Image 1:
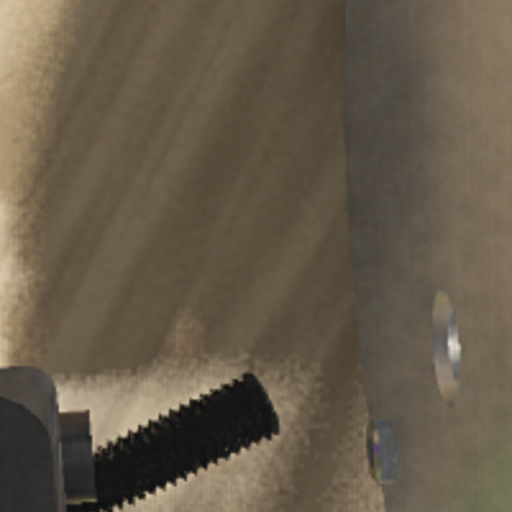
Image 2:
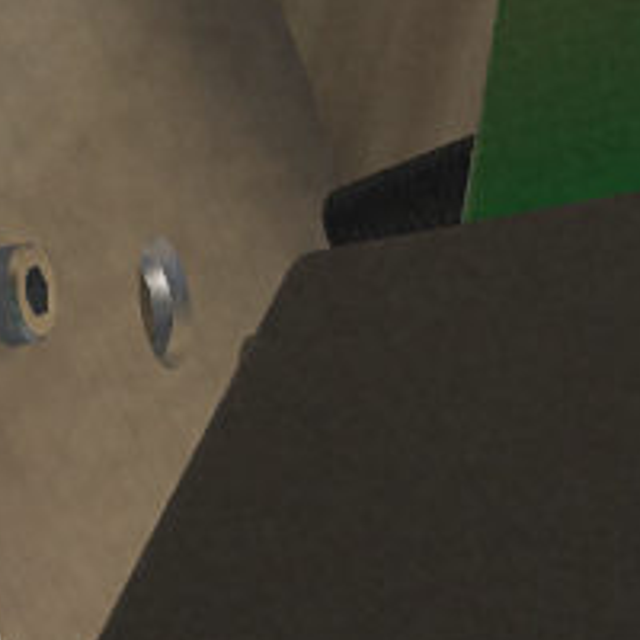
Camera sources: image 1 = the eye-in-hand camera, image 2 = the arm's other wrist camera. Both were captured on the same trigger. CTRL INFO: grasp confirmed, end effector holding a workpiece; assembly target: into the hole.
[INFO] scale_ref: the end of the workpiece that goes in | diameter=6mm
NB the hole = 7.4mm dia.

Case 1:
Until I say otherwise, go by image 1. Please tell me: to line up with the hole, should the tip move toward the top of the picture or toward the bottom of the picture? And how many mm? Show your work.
Tip at [264, 402], hole at [445, 348]
Gap along the axis ≈ 14.8 mm
Pushed straight in, it lands at [446, 389]
Its miss has a component of 40.7 px toward the bottom of the picture
Scale that way ≈ 12.26 px/mm
Offset = 40.7 / 12.26 = 3.3 mm
So: Up, 3.3 mm
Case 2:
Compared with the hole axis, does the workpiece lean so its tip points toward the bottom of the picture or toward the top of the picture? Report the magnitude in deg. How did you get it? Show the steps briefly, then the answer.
Tip at [264, 402]
10 mm back along its center line: [156, 455]
If it were straight, that would be at [143, 411]
The difference has a component of 44.9 px toward the bottom of the picture
At about 12.18 px/mm, that's 44.9 / 12.18 = 3.7 mm
Its tail end leans asin(3.7 / 10) = 22° that way, so its tip points toward the top of the picture
So: Up, 22°
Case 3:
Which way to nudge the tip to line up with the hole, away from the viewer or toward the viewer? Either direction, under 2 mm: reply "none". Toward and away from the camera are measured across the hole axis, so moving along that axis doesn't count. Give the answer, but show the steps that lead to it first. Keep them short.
Image 1: tip at [264, 402], hole at [445, 348]
Image 2: tip at [348, 228], hole at [165, 302]
Let g be the gap along the axis, d the offset away from image 1's camera, and s the offset downward in image 1
s ≈ 3.3 mm
In image 1 it looks 14.7 mm out along the axis: 0.98 g + 0.21 d = 14.7
In image 2 it looks -2.8 mm across the axis (down is positive): -0.82 d - 0.57 s = -2.8
Solving: g = 14.8 mm, d = 1.1 mm
So: none
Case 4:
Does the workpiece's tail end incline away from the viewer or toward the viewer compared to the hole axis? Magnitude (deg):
Toward, 5°
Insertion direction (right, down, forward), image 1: [1.00, -0.07, -0.05]
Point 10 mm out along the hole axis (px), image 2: [298, 278]
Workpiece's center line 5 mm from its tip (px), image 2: [402, 206]
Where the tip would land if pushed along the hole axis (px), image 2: [149, 265]
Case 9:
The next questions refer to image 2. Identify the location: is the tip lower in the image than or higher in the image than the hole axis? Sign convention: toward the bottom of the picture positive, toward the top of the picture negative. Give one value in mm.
-2.8
